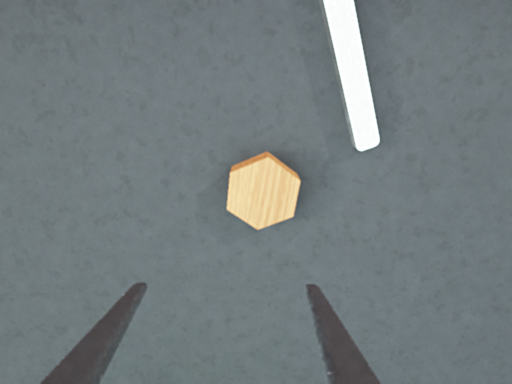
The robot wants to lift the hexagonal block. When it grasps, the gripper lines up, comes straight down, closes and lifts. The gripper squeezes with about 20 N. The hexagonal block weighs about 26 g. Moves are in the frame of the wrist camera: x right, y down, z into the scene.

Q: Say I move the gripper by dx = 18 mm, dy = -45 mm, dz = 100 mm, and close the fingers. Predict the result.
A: It's held firmly, and lifts cleanly.

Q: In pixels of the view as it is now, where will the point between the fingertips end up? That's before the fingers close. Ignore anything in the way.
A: [263, 184]

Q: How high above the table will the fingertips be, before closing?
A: 11 mm
